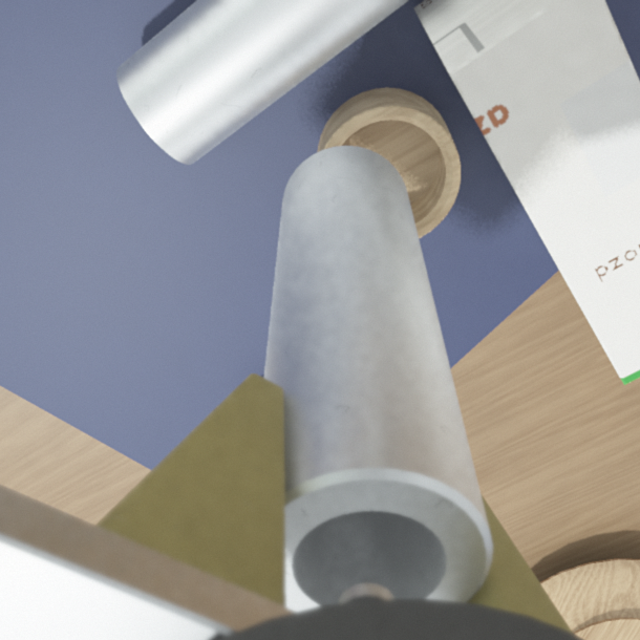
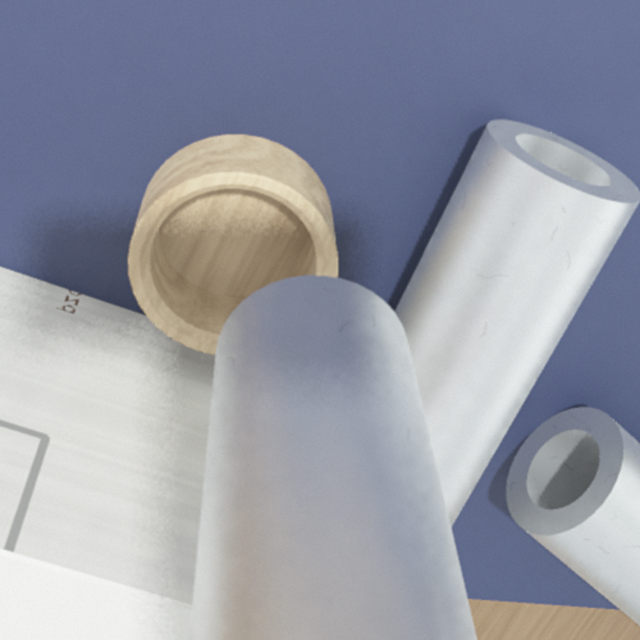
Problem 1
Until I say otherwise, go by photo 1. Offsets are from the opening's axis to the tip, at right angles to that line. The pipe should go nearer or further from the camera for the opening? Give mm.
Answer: Further, 8 mm.
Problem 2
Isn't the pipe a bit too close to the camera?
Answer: Yes
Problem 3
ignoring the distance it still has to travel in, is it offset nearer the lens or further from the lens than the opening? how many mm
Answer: nearer the lens, 8 mm
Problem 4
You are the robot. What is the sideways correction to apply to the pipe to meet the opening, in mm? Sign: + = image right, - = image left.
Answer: +14 mm
